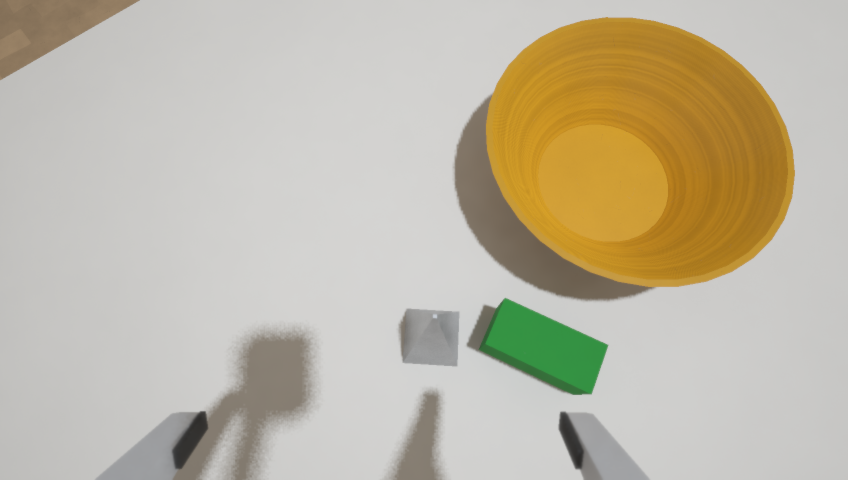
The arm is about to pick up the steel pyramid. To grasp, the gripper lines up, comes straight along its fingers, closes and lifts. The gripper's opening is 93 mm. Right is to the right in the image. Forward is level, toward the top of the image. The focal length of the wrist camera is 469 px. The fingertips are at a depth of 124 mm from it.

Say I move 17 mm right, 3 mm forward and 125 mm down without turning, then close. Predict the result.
The fingers miss it, and close on air.
